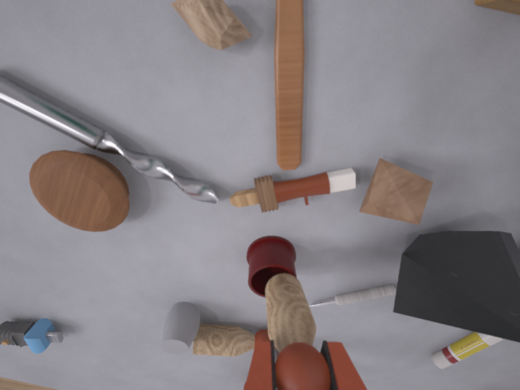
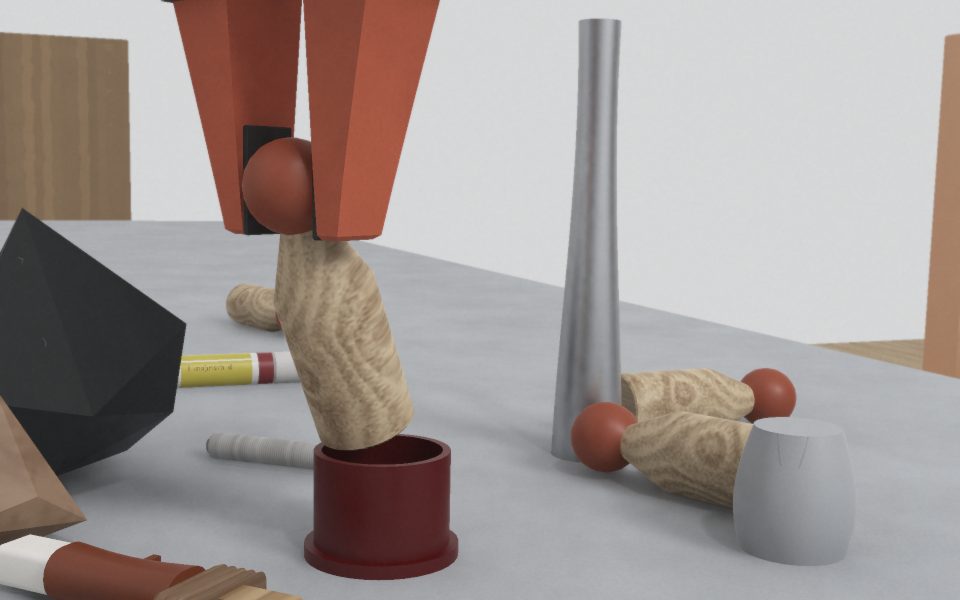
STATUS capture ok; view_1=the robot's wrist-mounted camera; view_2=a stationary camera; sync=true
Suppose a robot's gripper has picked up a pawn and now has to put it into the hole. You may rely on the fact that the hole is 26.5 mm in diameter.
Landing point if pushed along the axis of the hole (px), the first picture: (283, 284)
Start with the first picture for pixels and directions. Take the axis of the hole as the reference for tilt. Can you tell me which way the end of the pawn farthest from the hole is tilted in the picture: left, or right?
Right
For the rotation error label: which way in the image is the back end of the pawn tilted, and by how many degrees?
Right, 3°
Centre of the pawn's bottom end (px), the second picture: (367, 424)
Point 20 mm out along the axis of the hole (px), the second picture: (383, 358)
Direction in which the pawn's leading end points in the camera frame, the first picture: [-0.01, -0.12, 0.99]
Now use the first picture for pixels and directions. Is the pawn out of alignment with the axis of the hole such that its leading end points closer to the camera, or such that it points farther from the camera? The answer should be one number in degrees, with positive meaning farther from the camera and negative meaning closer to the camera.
23
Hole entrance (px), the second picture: (382, 449)
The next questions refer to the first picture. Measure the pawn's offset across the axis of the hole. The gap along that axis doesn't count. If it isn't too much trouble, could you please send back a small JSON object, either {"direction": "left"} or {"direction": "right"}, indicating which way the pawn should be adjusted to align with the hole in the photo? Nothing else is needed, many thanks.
{"direction": "left"}
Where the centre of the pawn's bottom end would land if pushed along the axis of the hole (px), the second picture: (367, 442)
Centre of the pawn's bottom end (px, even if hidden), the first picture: (283, 290)
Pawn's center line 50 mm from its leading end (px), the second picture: (302, 219)
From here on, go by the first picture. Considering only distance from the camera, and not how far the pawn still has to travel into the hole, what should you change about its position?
Move it closer to the camera
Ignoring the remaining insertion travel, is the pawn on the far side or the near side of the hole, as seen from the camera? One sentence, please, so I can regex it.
It is on the far side.
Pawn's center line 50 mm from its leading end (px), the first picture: (298, 358)
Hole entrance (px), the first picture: (272, 282)
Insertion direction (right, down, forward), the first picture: [0.00, -0.50, 0.87]
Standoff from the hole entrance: 4.2 mm
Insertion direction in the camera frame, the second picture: [-0.02, 0.99, 0.12]
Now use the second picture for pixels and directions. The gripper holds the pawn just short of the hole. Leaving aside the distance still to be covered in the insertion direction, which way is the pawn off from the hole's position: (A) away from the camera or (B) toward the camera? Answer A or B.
A
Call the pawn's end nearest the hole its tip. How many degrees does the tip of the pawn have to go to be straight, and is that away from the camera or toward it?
17°, toward the camera
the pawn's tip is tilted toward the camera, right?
no
